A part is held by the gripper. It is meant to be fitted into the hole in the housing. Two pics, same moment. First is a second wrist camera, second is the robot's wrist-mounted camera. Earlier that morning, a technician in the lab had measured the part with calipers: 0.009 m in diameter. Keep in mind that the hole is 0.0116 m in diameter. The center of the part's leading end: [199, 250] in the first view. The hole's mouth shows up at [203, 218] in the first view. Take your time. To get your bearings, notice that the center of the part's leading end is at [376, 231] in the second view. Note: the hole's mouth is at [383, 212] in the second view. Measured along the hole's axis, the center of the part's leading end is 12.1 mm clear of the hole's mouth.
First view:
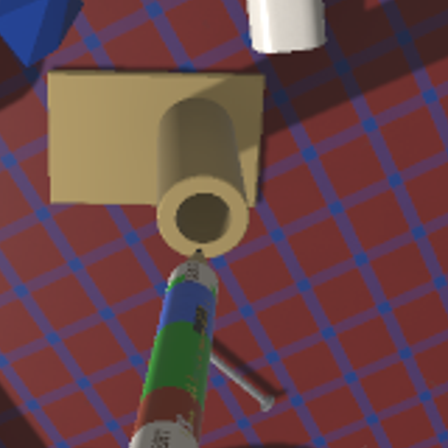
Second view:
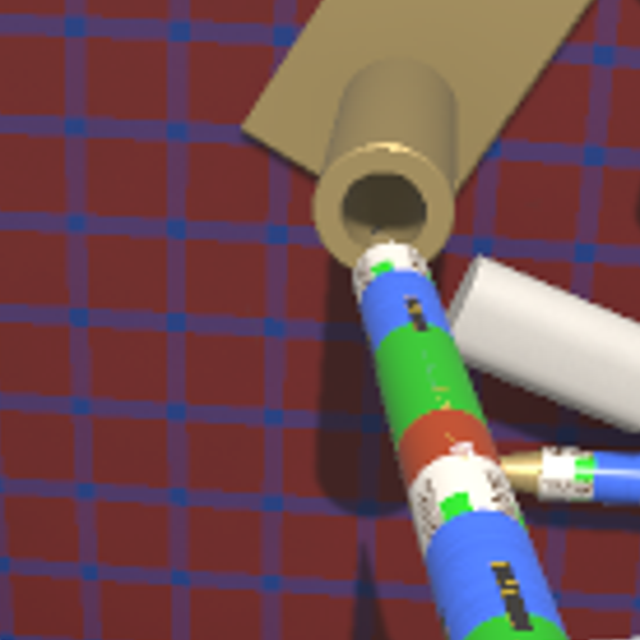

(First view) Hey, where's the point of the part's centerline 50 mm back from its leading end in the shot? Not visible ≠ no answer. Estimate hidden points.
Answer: [179, 365]
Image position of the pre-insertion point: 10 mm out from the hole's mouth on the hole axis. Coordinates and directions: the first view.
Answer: [205, 240]
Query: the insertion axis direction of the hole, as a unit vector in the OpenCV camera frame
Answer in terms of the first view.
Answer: [0.06, -0.46, 0.89]
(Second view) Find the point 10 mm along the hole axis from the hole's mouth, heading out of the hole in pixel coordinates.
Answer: [379, 237]
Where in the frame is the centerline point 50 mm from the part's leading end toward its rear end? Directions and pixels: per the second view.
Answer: [425, 387]
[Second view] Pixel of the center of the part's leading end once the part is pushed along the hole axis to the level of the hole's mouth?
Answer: [381, 200]
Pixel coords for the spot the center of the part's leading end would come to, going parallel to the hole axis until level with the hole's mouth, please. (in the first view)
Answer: [197, 223]
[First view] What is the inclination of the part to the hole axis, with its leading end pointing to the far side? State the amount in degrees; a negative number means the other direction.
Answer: 7
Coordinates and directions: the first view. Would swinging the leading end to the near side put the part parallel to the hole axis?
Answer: Yes
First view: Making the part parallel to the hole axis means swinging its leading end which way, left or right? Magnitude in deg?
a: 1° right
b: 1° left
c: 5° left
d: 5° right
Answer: c
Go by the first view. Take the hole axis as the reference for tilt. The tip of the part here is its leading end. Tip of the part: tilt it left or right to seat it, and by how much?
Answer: Left by 5°
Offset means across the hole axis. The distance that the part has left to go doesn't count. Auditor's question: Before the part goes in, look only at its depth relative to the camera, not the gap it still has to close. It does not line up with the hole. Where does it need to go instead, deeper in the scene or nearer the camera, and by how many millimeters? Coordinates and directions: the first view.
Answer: Nearer the camera, 1 mm
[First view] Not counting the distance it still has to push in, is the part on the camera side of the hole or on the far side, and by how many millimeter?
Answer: On the far side, 1 mm.
